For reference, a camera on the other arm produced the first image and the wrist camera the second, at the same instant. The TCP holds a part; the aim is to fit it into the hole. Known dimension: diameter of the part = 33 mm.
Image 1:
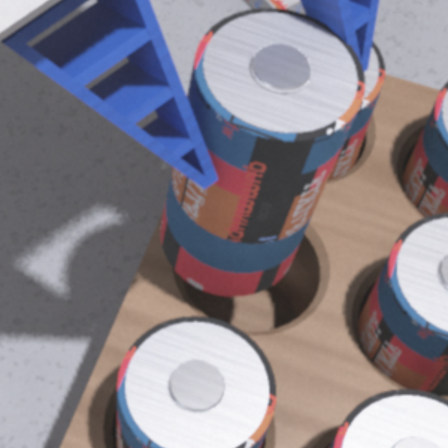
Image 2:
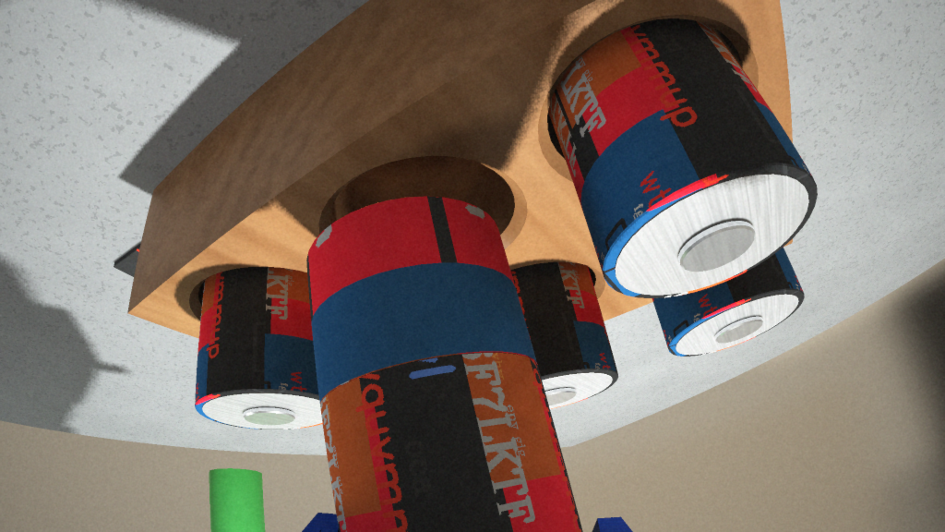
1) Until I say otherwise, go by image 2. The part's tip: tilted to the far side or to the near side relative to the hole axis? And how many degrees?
near side, 1°
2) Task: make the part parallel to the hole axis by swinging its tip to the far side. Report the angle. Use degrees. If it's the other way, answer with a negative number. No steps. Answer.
1
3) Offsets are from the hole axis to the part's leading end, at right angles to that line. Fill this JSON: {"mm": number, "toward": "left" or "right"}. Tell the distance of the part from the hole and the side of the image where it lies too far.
{"mm": 4.1, "toward": "left"}
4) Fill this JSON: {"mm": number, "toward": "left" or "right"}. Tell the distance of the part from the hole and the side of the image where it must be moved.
{"mm": 4.1, "toward": "right"}
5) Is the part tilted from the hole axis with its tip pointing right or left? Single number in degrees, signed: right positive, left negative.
-4
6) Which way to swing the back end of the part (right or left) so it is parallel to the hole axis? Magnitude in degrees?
left, 4°
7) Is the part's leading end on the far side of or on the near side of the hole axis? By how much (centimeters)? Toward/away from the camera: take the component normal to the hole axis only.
near side, 0.56 cm
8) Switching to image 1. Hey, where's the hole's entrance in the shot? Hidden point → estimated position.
x=250, y=264
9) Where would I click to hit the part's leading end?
x=227, y=237
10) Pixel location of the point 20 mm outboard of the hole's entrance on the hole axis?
x=260, y=222
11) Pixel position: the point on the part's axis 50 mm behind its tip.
x=268, y=107
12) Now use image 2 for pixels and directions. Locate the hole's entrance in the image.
x=424, y=228
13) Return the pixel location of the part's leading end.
x=404, y=255
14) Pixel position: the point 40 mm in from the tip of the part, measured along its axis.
x=452, y=495
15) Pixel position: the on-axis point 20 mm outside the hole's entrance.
x=436, y=325
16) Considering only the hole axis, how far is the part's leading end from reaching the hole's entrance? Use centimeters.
0.90 cm
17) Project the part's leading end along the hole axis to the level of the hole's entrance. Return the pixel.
x=400, y=212
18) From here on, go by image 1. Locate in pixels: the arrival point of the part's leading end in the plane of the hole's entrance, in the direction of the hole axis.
x=224, y=256
